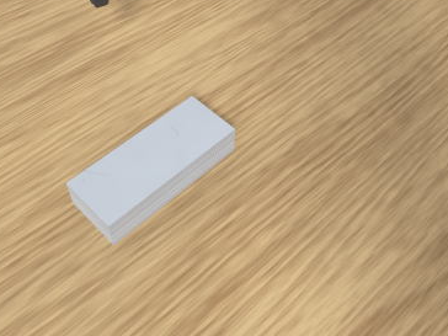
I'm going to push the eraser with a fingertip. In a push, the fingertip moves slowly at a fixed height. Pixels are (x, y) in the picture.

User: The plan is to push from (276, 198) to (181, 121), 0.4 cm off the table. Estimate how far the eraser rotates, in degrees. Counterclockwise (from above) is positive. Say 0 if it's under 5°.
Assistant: 39
